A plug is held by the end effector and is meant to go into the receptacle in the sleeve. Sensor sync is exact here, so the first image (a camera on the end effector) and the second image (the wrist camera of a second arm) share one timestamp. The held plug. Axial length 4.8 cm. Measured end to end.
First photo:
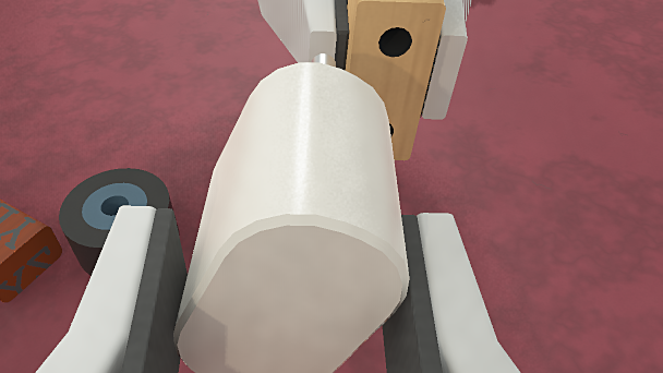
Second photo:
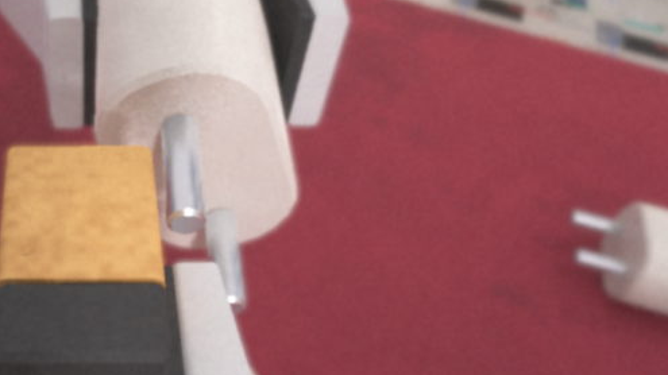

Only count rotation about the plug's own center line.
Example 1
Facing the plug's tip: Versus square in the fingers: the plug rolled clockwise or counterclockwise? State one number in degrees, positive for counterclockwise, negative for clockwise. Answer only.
24

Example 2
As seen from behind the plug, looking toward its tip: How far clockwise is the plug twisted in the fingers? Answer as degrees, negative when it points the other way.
24

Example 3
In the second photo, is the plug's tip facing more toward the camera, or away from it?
toward

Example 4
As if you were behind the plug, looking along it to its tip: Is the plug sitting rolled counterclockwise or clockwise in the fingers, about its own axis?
clockwise

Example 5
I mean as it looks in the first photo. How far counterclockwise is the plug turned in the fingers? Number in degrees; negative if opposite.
-24
